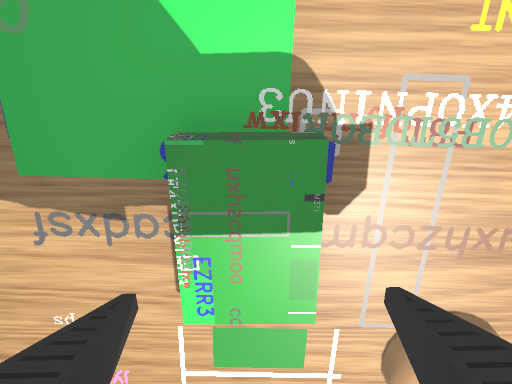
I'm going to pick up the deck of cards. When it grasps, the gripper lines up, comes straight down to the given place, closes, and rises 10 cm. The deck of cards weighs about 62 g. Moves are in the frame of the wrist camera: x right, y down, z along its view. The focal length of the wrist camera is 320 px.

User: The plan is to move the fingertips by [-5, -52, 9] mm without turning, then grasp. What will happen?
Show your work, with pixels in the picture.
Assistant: Open fingertips: [133, 151] and [361, 145]
Their height above the table: 13 mm
Way in: clear.
The fingers overlap it by 4 mm from their tips.
Width at the pads: 57 mm
Once gripped, the pads press on it head-on.
Weight: about 62 g
Center of mass: [248, 232], 37 mm horizontally from the middle of where it's gripped
The pads can hold that.
Answer: It's held firmly, and lifts cleanly.
